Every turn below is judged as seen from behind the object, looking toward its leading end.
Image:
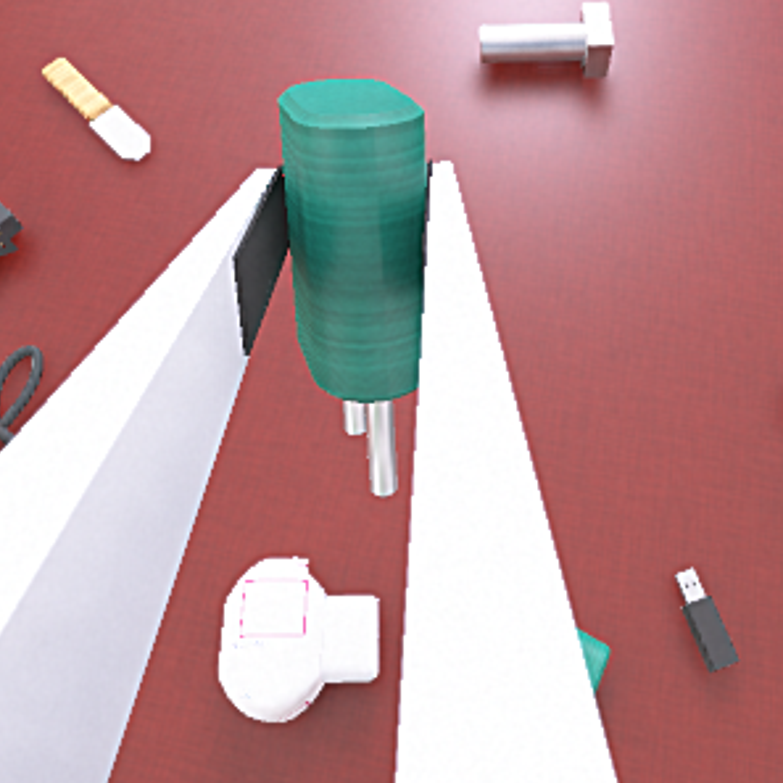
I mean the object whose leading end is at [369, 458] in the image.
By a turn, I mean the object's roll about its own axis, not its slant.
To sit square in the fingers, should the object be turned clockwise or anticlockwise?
Clockwise
